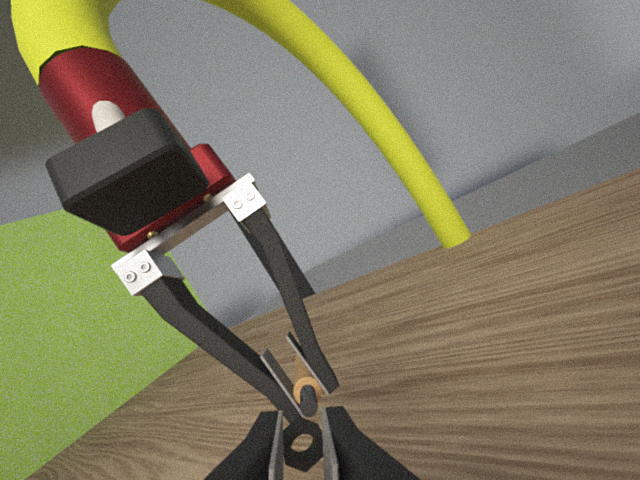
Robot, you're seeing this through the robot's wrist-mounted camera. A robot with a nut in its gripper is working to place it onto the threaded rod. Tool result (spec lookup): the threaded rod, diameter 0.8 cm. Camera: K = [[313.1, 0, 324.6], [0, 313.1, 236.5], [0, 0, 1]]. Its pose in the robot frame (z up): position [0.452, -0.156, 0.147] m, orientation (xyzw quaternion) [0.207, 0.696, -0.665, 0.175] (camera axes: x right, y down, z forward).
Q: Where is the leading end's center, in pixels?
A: (300, 438)

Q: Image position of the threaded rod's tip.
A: (309, 408)

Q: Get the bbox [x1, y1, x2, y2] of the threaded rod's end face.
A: [300, 398, 317, 417]

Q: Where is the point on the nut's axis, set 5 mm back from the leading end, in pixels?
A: (303, 445)

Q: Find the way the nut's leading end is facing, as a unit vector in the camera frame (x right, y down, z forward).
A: [-0.23, 0.15, 0.96]

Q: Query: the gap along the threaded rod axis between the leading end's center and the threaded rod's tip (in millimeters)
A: 28.1

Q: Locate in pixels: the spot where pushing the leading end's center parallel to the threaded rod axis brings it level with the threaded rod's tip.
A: (300, 408)

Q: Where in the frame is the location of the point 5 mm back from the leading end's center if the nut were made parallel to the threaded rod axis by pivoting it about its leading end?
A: (300, 445)

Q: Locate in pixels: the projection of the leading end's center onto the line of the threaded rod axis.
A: (311, 438)

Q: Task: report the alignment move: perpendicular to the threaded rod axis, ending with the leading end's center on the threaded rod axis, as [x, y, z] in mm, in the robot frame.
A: [-3.1, -0.1, -2.0]

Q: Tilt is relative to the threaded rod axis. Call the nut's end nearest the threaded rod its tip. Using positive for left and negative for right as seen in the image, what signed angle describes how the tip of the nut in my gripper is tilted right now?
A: 8°

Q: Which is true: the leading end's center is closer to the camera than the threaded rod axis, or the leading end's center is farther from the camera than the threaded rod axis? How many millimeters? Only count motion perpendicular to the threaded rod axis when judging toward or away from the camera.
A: 0.3 mm closer

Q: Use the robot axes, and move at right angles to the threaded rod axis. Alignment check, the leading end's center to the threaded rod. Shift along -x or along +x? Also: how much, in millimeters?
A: 3.1 mm -x

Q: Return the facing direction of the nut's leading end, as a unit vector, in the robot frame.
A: [0.24, -0.97, -0.06]

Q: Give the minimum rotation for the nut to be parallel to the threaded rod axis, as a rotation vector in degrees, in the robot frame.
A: [5, 2, -7]

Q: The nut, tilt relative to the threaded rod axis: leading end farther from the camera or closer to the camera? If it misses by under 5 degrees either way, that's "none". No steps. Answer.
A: none

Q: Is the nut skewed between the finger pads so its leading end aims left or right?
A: left
